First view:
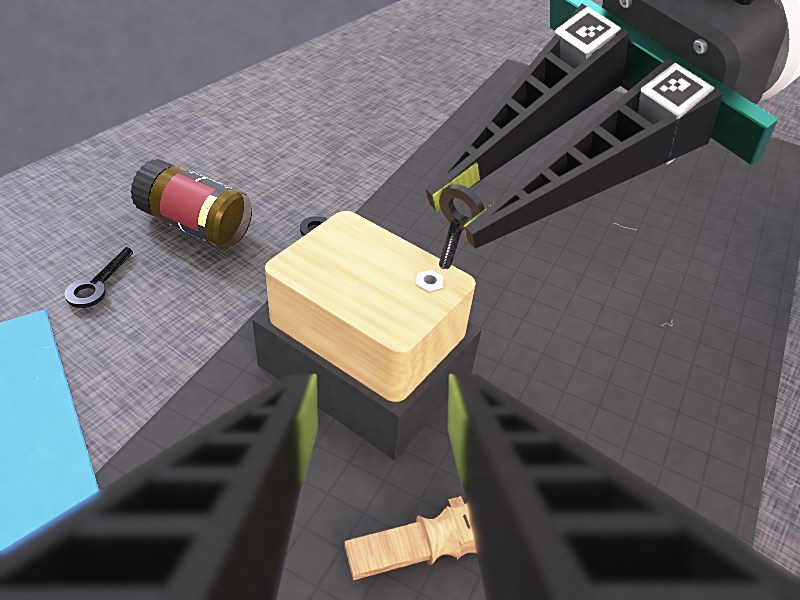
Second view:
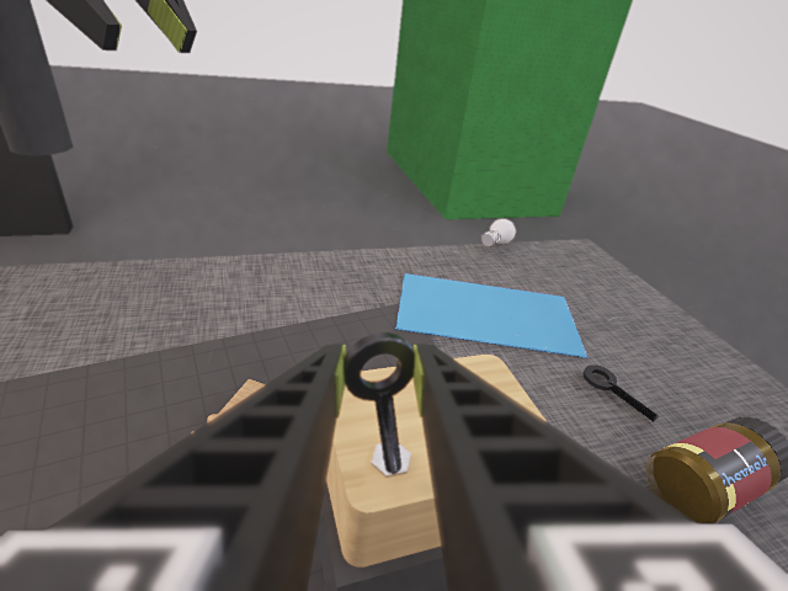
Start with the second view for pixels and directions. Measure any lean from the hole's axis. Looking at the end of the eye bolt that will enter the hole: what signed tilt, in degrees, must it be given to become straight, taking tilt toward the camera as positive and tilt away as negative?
-3°

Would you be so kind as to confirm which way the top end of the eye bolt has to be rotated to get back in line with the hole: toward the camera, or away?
Toward

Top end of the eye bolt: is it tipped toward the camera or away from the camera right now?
away

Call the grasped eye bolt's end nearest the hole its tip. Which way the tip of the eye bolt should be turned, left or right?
It should be turned to the left.

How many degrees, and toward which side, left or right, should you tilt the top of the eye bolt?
12 degrees, right

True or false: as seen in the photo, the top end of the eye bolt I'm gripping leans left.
True

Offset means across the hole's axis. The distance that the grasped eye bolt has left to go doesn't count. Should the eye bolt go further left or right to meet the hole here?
left

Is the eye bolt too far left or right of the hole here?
right

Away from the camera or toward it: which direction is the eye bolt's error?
Toward the camera.

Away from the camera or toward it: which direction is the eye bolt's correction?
Away from the camera.
